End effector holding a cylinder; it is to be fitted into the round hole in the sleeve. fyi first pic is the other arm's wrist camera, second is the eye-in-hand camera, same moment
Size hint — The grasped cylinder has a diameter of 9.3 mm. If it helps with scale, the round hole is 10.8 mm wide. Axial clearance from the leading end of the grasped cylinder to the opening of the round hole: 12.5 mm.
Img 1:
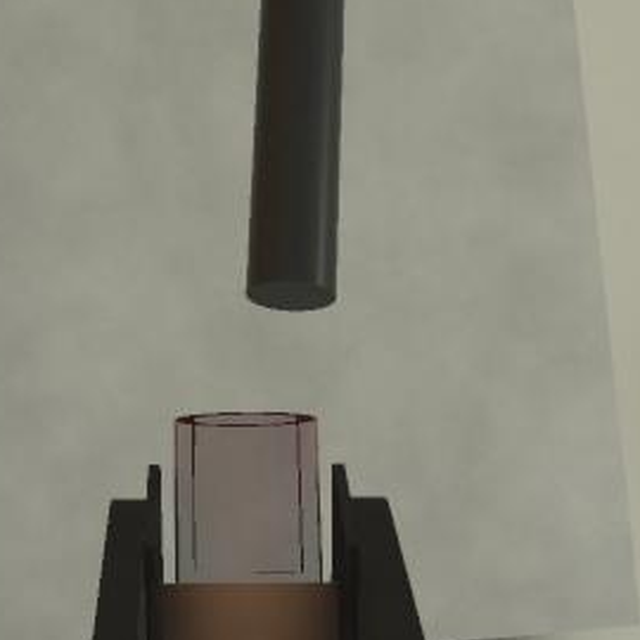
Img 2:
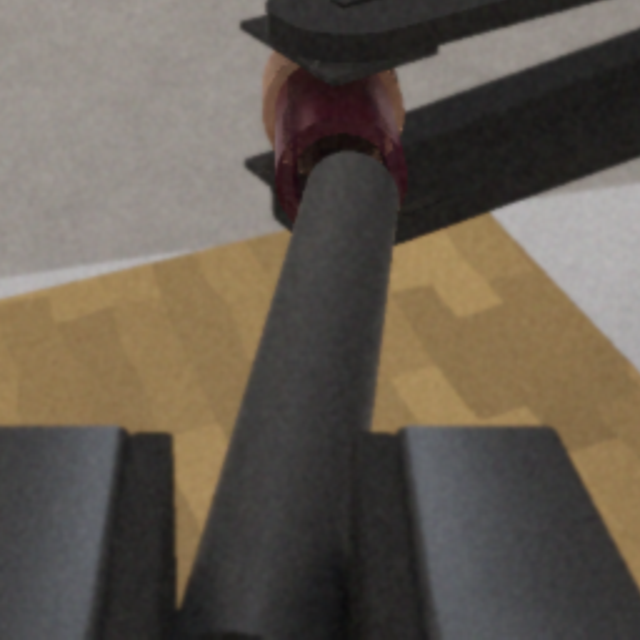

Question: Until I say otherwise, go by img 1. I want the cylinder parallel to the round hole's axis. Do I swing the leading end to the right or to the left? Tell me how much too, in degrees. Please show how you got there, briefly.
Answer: Leading end at (290, 296)
30 mm back along its center line: (300, 39)
If it were straight, that would be at (282, 20)
The difference has a component of 18.7 px to the right
At about 9.25 px/mm, that's 18.7 / 9.25 = 2.0 mm
Its tail end leans asin(2.0 / 30) = 4° that way, so its leading end points to the left
=> Right, 4 degrees

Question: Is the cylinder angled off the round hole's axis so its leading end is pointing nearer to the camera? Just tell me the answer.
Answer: Yes
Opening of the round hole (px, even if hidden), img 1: (245, 419)
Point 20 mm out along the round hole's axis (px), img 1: (240, 227)
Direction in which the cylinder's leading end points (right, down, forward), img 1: [-0.08, 0.92, -0.39]
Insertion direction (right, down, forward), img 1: [0.00, 0.97, -0.24]
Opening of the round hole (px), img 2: (341, 180)
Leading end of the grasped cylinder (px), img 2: (351, 197)
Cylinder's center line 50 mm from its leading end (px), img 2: (268, 596)
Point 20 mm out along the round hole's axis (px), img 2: (355, 290)
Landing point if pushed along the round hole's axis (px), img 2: (343, 137)
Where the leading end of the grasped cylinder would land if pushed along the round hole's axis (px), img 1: (294, 418)

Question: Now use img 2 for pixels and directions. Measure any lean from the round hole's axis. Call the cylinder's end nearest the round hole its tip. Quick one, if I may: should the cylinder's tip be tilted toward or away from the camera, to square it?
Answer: Toward
